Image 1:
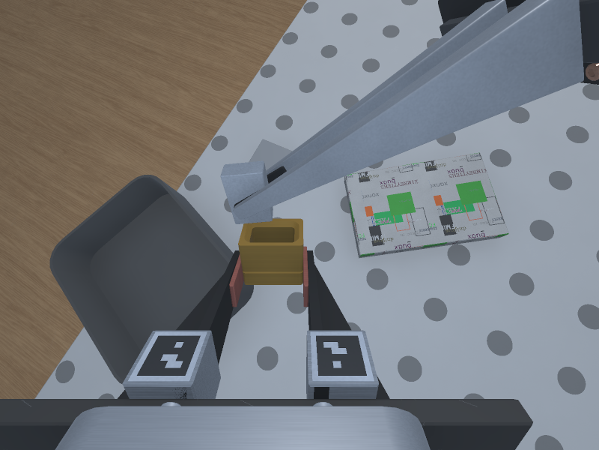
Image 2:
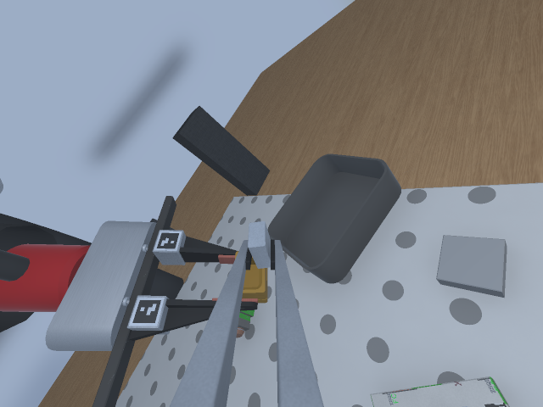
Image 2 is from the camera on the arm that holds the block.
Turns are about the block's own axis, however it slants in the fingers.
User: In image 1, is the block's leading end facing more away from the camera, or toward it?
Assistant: away
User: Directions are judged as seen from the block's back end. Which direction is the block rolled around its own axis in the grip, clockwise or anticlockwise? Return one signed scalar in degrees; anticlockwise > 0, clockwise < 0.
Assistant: 1
